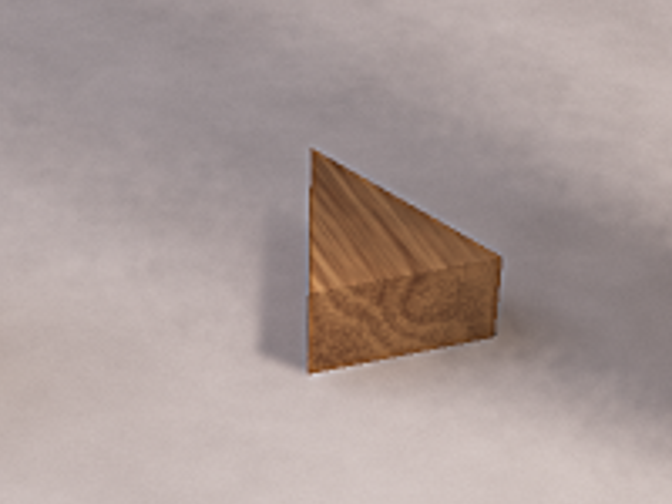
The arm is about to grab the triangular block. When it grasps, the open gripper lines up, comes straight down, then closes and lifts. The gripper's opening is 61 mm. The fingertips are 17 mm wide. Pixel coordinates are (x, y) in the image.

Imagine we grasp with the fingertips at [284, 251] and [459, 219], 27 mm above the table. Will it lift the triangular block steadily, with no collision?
Yes.
